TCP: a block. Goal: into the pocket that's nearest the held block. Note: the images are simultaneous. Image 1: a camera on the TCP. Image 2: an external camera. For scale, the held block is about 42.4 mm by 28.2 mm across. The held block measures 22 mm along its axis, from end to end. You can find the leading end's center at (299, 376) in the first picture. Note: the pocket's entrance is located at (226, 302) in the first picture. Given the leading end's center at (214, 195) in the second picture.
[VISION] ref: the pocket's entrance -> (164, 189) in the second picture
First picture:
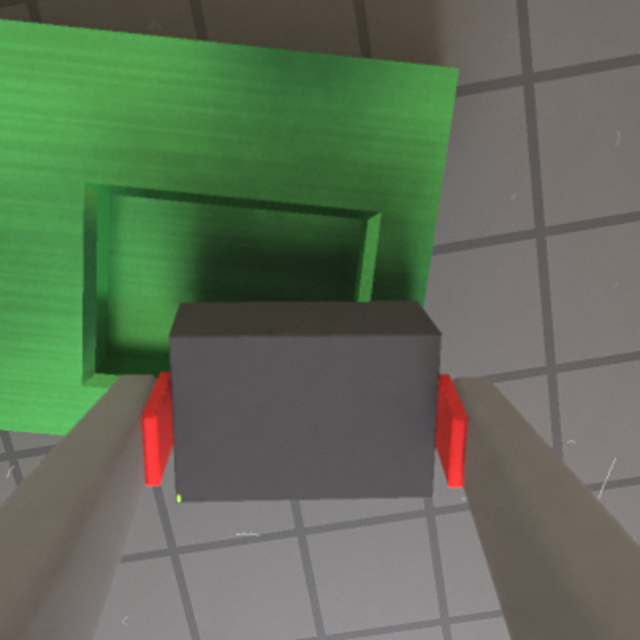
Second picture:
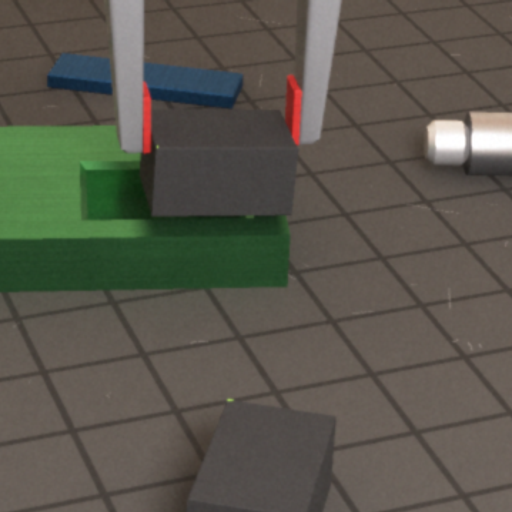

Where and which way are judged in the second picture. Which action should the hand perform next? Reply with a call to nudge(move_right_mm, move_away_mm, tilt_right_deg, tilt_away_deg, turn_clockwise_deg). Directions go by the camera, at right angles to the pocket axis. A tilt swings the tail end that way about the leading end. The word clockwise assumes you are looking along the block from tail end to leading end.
nudge(-15.3, 10.6, -3, -3, 5)
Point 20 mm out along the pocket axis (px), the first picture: (215, 335)
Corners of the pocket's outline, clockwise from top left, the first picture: (95, 195), (368, 222), (347, 400), (92, 377)
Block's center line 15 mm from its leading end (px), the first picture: (303, 404)
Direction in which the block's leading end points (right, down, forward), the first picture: [-0.06, -0.31, 0.95]
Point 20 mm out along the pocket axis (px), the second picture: (165, 130)
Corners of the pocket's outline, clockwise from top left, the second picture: (85, 164), (237, 162), (246, 214), (87, 217)
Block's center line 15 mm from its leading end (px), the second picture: (218, 150)
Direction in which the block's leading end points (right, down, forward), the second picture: [-0.09, 0.86, 0.51]
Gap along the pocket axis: 4 mm
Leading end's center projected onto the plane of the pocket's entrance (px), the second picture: (214, 206)
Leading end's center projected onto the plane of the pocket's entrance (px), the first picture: (299, 369)

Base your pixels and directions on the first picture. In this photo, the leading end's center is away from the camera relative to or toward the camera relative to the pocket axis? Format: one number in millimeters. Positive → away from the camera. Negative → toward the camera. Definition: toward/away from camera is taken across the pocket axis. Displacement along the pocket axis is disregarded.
11

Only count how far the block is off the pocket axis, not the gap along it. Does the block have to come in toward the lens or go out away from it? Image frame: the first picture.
in

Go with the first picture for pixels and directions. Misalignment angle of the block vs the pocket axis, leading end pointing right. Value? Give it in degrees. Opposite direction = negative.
-3
